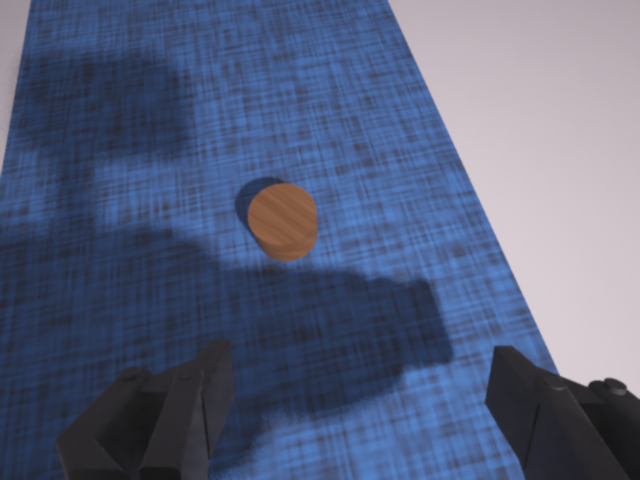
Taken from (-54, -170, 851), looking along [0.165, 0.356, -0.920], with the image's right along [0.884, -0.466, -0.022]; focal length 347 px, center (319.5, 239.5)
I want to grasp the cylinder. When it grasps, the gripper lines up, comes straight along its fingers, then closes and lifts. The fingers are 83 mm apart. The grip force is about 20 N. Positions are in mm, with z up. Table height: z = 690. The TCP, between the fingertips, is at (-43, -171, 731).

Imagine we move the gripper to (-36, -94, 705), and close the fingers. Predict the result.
It's held firmly, and lifts cleanly.
